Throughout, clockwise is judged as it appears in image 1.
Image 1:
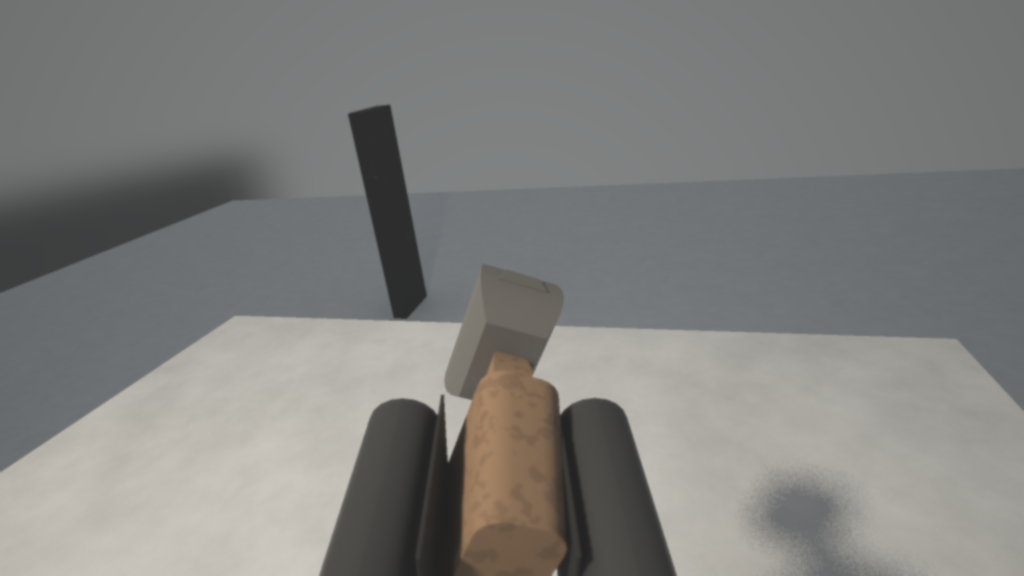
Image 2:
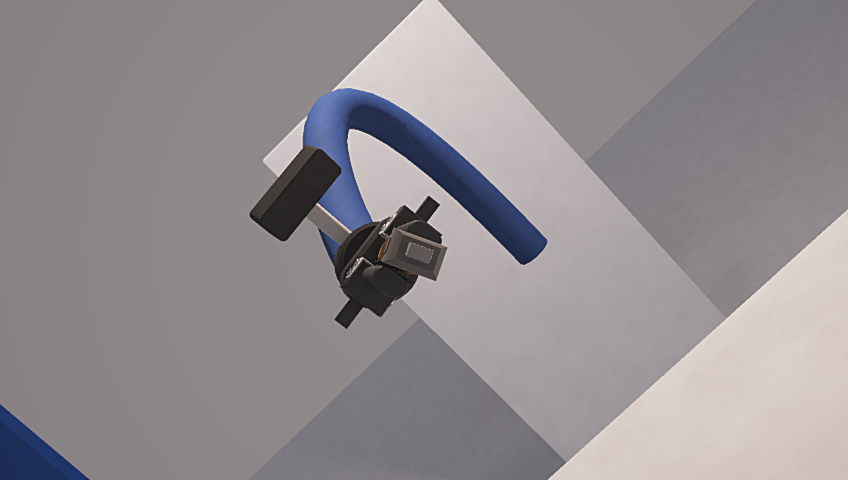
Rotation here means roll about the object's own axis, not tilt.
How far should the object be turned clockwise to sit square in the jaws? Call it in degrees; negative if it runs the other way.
-18

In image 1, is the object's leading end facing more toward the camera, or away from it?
away
